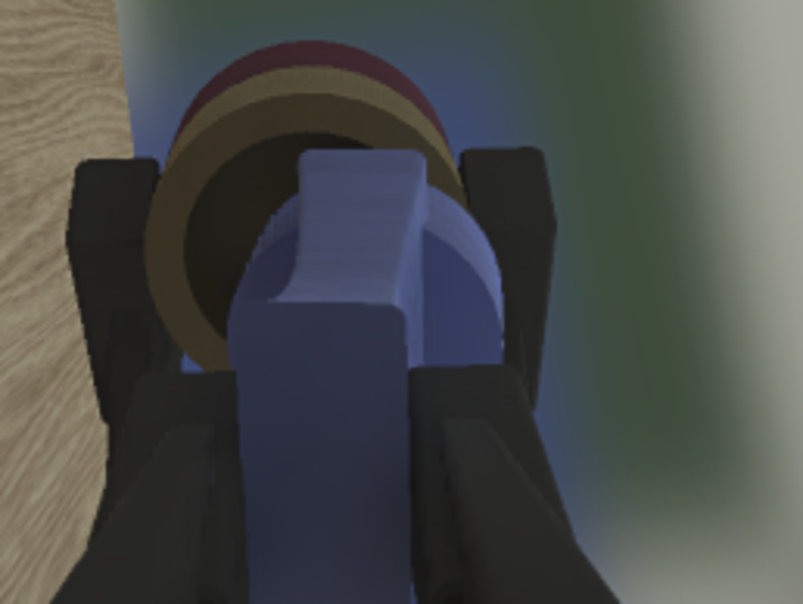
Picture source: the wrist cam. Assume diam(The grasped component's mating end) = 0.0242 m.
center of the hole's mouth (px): (309, 253)
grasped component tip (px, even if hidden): (374, 287)
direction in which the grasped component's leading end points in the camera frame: [0.13, -0.20, 0.97]
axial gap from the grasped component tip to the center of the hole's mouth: 2 mm
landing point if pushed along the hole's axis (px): (373, 281)
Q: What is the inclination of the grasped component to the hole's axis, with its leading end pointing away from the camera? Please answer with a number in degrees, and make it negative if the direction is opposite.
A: 0
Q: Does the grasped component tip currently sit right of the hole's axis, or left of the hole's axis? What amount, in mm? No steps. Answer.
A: right, 6 mm
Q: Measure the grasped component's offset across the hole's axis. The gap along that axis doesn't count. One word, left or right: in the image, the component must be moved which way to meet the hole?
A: left
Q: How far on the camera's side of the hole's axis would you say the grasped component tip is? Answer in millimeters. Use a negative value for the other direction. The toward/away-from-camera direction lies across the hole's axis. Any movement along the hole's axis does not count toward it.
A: -3
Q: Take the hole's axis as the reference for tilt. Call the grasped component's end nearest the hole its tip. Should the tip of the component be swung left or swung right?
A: It should be swung left.
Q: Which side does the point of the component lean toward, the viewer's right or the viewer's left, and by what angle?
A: The viewer's right, 6°
